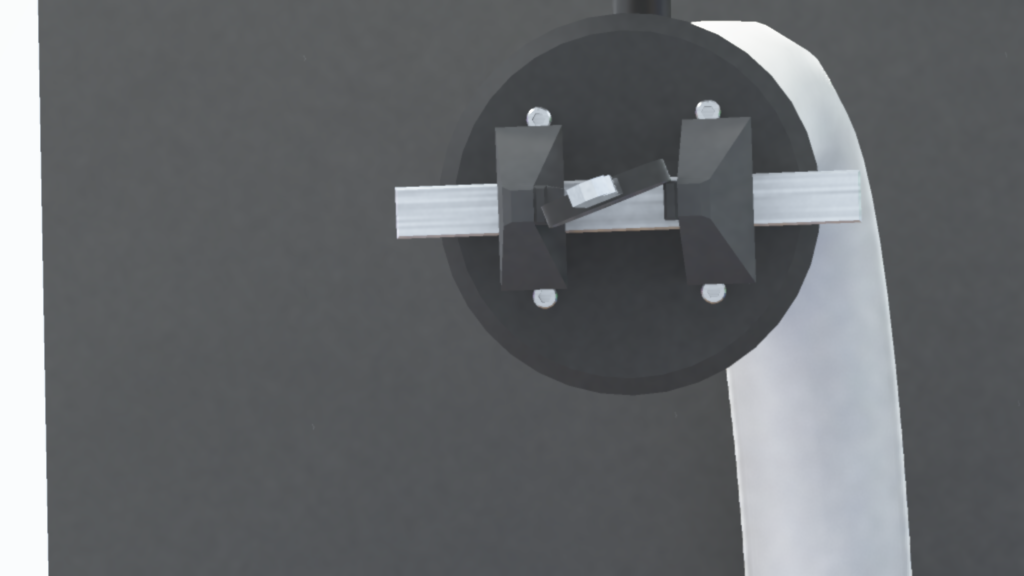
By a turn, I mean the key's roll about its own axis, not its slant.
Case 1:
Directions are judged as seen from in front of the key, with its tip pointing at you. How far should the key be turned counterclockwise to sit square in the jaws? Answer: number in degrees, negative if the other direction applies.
-20

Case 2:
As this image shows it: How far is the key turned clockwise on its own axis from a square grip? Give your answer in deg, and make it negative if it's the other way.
-20

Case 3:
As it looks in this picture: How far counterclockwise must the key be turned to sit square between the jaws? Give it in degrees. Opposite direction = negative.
-20
